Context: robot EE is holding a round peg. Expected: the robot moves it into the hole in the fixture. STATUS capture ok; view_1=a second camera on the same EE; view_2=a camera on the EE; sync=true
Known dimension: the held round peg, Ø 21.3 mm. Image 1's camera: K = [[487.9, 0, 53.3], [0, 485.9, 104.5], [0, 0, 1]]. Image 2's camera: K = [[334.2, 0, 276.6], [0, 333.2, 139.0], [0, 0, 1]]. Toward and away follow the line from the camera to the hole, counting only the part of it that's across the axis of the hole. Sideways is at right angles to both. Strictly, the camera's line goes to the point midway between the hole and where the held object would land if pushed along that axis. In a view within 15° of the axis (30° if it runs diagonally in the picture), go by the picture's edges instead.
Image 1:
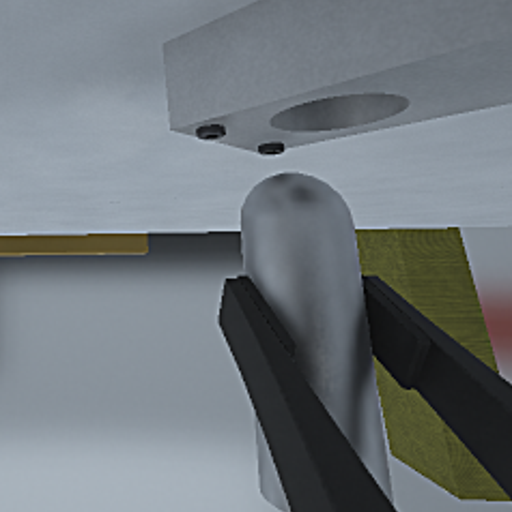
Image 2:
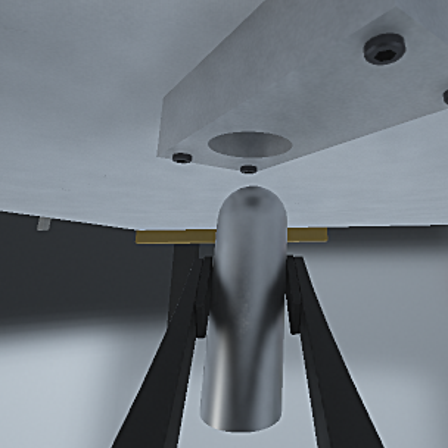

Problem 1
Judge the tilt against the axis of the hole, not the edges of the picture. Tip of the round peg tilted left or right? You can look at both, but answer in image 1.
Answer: Right
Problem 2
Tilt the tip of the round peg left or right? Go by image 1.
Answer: Left
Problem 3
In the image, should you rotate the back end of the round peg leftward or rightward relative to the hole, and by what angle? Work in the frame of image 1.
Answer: Rightward, 3.3°
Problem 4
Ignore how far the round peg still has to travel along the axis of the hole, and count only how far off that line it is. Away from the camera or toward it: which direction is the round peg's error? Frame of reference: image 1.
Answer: Away from the camera.
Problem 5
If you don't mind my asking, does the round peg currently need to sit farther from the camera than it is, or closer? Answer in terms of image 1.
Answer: closer
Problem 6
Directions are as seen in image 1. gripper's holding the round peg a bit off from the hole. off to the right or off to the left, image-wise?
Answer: to the left
